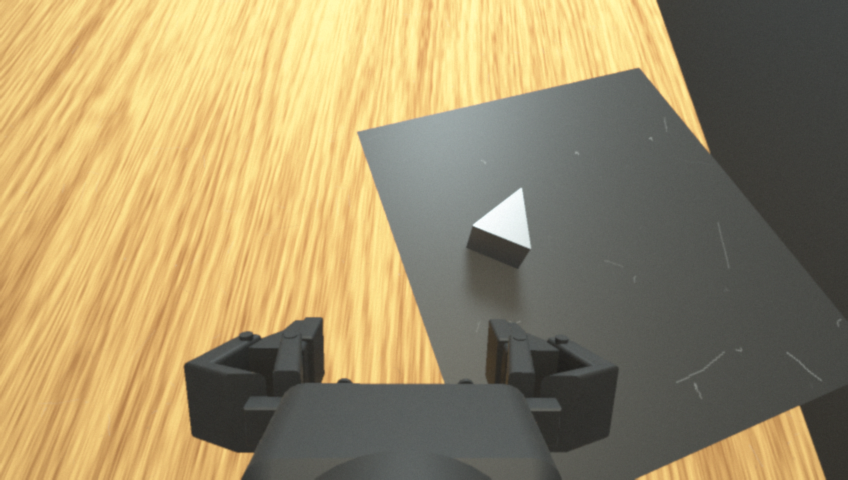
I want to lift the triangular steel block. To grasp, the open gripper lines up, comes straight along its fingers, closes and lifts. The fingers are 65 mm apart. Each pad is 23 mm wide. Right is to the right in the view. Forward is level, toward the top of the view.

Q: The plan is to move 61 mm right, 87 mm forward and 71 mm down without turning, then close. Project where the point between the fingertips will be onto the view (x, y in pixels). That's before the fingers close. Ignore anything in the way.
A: (501, 238)

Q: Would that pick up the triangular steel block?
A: Yes

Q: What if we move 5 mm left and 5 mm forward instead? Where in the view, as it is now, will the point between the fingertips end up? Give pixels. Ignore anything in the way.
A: (394, 334)

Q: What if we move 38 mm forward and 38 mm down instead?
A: (407, 291)

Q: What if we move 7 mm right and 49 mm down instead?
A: (419, 368)

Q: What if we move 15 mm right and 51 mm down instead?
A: (434, 369)
